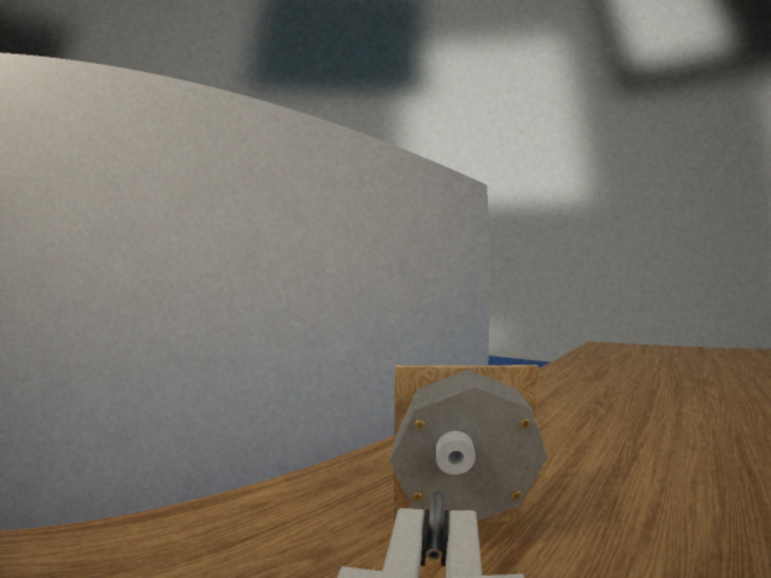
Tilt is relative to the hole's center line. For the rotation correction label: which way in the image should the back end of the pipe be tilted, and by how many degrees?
Right, 2.1°
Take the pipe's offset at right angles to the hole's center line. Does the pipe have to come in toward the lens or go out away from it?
in
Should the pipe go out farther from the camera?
No
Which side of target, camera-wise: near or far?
Far.
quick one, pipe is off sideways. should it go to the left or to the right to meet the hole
to the right
